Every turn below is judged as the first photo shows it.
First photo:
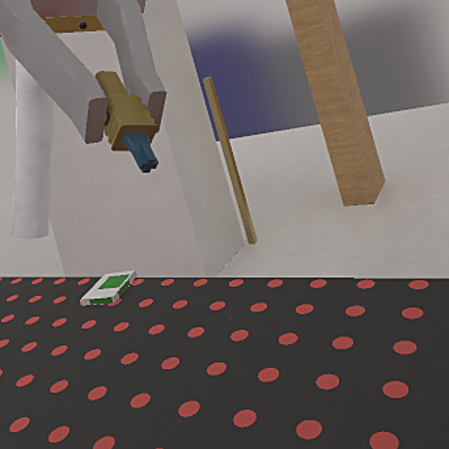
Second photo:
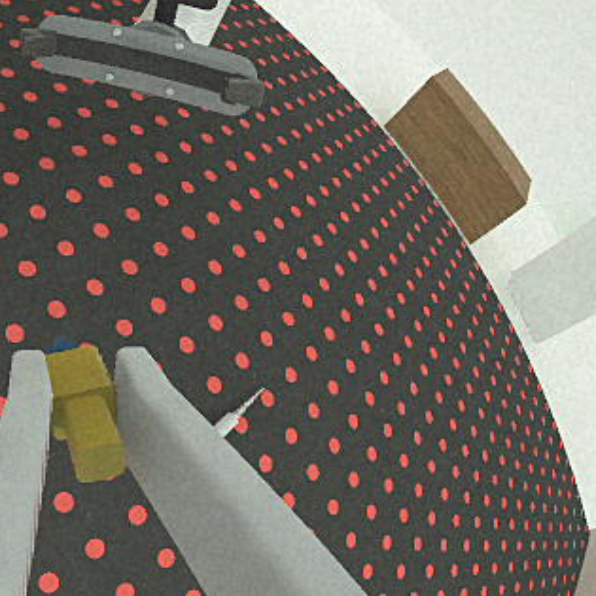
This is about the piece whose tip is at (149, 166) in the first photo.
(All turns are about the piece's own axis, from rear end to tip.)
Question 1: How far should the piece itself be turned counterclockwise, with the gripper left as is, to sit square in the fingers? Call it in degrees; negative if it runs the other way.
11

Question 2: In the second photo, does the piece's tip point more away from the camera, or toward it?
Away

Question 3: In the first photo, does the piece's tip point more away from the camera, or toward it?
Toward
